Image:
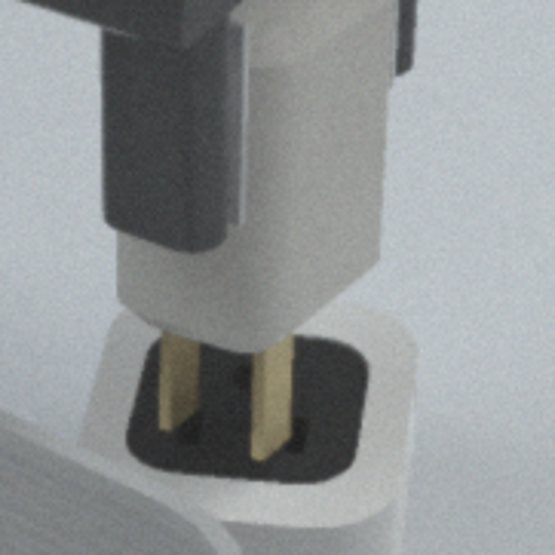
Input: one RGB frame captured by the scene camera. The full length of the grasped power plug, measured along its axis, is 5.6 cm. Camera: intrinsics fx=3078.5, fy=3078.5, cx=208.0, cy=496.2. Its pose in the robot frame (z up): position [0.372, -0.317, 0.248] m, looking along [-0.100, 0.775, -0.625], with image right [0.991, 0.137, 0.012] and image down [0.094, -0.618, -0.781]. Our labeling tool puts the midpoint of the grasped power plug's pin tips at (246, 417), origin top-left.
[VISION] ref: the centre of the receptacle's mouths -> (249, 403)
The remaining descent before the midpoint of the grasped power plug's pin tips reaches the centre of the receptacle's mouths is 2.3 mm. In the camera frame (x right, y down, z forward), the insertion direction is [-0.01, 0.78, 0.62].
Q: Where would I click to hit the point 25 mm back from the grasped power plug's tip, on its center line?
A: (251, 230)

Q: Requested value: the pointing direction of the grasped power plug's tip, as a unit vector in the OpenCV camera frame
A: [-0.02, 0.85, 0.52]

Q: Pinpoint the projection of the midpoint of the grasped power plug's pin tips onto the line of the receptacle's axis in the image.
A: (249, 387)

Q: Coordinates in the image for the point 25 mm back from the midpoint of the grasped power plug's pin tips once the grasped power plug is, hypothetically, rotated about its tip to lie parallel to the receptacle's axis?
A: (250, 244)

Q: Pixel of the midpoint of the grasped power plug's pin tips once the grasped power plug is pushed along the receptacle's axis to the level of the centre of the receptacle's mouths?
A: (245, 432)

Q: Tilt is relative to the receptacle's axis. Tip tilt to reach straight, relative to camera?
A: 7° away from the camera.

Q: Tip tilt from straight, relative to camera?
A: 7° toward the camera.

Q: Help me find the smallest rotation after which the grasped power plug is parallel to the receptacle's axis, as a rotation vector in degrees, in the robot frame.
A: [7, 1, 0]

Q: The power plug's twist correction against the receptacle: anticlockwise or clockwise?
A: The twist correction is anticlockwise.

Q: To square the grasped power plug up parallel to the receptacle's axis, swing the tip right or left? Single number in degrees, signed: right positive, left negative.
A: 0

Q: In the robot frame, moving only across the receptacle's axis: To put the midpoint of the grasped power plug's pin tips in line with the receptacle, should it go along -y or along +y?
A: +y

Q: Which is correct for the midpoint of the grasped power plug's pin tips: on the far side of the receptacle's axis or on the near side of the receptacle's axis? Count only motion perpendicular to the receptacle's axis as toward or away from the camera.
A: Near side

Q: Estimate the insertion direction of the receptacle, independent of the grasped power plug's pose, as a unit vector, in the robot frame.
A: [0.00, 0.00, -1.00]

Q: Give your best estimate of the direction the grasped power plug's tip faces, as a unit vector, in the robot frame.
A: [0.01, -0.13, -0.99]
